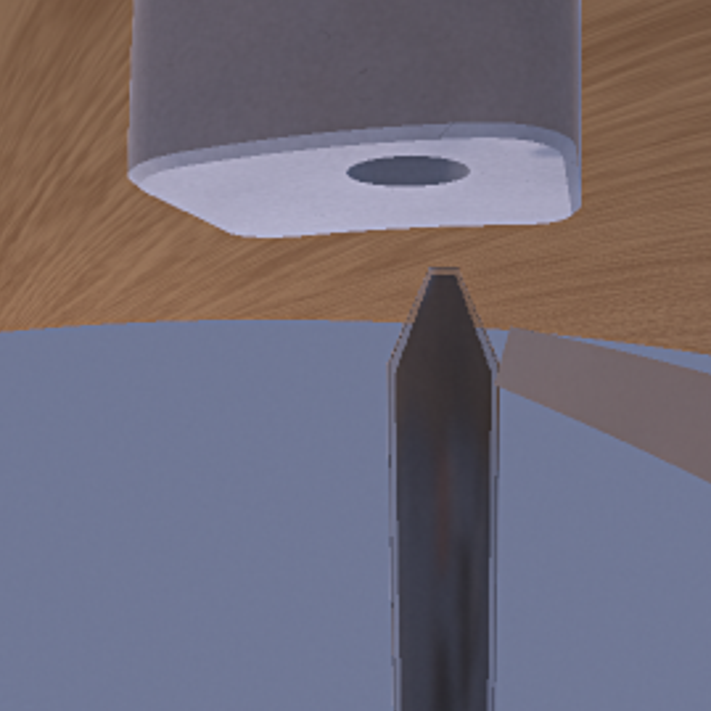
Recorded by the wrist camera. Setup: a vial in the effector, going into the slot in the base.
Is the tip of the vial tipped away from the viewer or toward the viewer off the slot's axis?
Toward
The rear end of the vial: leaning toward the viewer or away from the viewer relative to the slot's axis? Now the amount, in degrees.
Away, 5 degrees
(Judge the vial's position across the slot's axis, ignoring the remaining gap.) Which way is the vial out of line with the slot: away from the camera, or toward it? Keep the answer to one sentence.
It is out of line toward the camera.
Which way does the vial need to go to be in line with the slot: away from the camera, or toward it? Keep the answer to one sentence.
It needs to go away from the camera.
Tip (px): (443, 267)
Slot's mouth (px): (408, 171)
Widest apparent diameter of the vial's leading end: 29 px
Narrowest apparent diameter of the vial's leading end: 2 px
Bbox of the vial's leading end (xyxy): [429, 266, 457, 268]
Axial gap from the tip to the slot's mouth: 11.2 mm
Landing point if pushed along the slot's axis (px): (443, 166)
